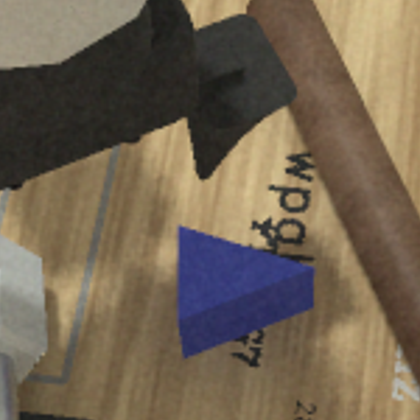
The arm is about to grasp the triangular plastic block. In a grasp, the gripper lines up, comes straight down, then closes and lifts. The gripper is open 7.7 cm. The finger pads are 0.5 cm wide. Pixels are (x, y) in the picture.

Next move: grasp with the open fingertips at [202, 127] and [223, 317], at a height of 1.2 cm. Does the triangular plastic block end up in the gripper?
No.
